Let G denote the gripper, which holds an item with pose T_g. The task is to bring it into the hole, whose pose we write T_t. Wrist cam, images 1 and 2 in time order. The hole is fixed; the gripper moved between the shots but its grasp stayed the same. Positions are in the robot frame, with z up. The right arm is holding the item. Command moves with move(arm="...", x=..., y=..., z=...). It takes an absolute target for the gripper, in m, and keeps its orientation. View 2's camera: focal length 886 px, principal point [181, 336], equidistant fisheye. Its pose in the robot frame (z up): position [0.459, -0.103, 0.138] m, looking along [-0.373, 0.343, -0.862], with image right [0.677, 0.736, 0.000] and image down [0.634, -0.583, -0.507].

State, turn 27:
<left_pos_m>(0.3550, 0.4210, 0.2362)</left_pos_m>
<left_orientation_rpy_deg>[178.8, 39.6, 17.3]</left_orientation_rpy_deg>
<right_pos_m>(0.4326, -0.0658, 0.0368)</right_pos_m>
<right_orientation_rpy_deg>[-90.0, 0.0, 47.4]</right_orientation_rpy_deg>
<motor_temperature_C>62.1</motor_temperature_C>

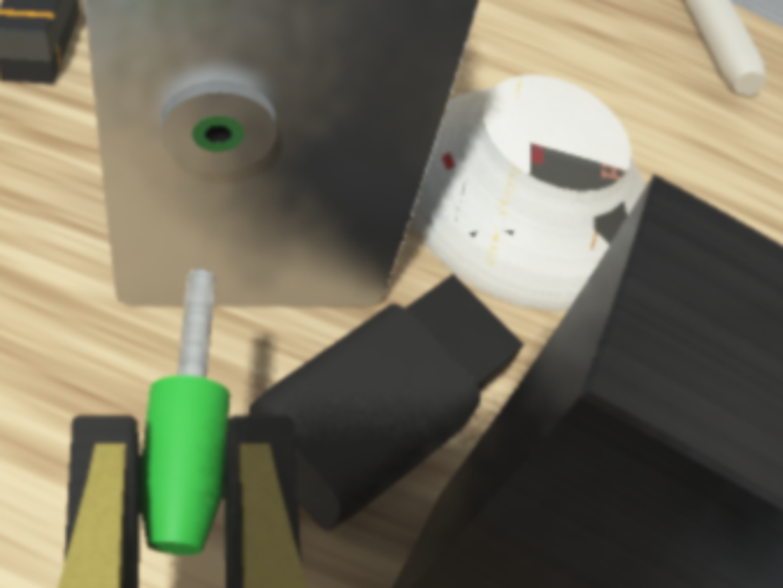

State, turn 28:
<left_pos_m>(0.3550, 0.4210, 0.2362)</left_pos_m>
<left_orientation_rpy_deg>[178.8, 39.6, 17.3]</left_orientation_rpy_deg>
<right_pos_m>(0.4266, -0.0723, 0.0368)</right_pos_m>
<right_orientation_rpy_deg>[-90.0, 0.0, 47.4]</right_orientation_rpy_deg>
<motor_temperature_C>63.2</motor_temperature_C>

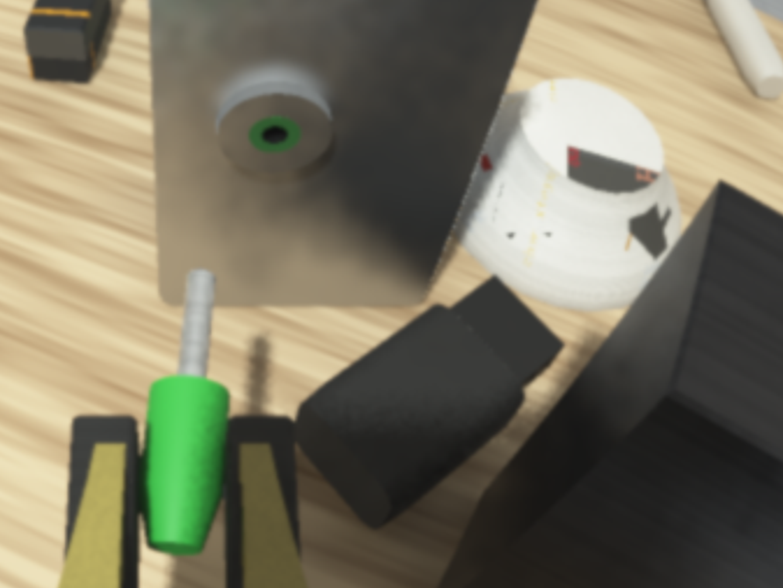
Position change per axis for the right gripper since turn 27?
(-0.0060, -0.0065, 0.0000)

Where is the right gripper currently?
(0.4266, -0.0723, 0.0368)
